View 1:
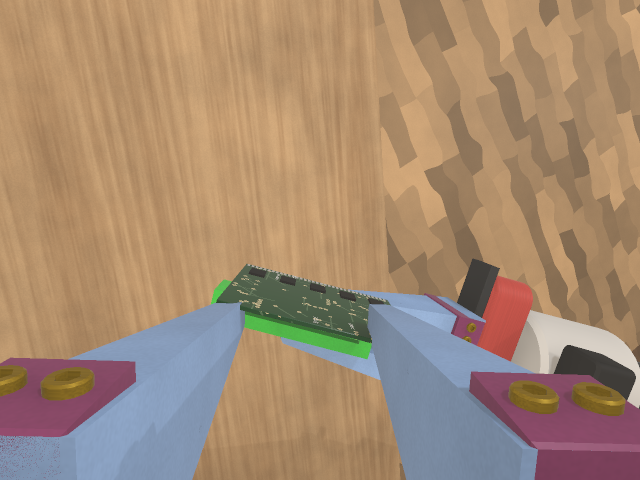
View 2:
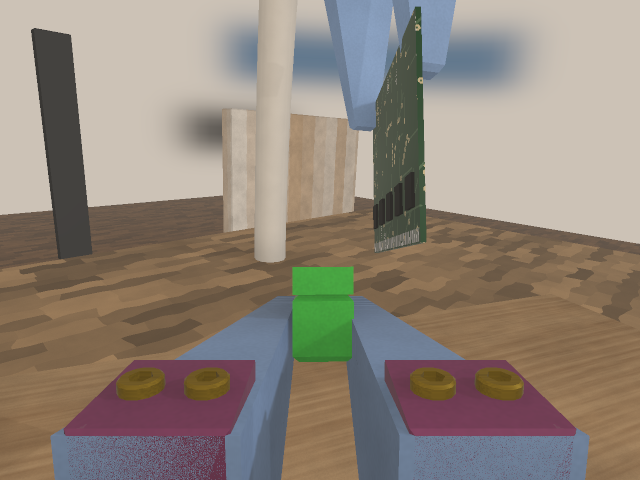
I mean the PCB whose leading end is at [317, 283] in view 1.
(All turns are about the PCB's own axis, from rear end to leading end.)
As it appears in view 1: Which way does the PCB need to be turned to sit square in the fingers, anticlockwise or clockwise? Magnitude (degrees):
anticlockwise, 13°
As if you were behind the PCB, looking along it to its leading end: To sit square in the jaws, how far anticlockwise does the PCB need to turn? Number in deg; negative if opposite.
13
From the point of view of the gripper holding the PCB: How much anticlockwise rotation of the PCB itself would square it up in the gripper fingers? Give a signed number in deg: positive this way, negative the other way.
13
